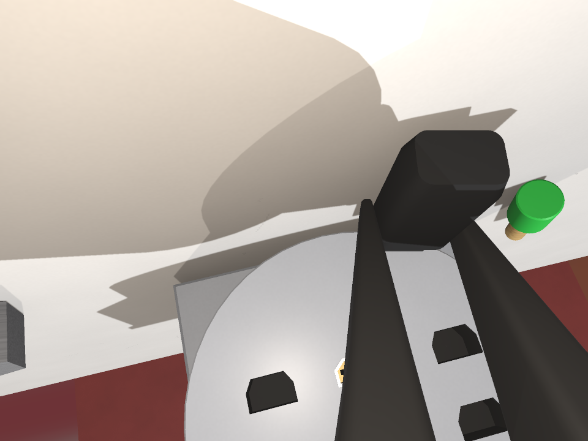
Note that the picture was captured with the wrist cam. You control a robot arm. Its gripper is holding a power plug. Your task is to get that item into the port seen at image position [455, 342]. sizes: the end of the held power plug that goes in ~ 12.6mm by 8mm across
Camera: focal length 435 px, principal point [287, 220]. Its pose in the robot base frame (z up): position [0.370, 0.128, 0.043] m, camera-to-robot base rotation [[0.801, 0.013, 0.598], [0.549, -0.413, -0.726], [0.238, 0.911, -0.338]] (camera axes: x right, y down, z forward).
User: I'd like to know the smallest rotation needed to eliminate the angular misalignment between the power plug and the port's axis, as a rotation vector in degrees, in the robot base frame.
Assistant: [0, 0, 0]
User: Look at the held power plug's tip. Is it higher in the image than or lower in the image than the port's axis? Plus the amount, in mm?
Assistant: 28.5 mm higher
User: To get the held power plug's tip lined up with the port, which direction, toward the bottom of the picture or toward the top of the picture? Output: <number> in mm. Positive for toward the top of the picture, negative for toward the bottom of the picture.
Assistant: -28.5
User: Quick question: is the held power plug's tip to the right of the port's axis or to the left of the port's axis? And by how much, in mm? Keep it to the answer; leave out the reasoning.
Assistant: 13.8 mm left
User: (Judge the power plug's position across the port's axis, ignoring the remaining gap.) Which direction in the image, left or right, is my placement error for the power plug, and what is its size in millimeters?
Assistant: Left, 13.8 mm
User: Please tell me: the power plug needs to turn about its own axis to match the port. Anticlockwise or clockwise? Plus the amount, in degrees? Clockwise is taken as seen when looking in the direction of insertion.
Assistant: 14 deg anticlockwise
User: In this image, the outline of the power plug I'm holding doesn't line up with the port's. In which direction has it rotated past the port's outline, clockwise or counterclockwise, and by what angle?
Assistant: Clockwise, 14°.
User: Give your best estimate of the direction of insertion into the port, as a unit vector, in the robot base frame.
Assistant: [0.57, -0.82, 0.00]
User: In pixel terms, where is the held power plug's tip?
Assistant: [398, 238]
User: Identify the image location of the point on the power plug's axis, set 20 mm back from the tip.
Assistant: [418, 212]
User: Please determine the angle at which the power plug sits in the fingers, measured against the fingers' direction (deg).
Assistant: 64
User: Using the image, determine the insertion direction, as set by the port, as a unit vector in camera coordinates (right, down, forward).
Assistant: [0.00, 0.35, 0.94]
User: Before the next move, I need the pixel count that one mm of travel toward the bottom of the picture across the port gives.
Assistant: 3.8
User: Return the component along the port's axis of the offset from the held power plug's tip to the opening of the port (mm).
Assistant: 4.1
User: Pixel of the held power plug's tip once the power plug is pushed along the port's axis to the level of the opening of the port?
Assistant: [395, 242]
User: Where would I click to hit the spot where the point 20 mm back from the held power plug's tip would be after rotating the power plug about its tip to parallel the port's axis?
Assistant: [418, 212]
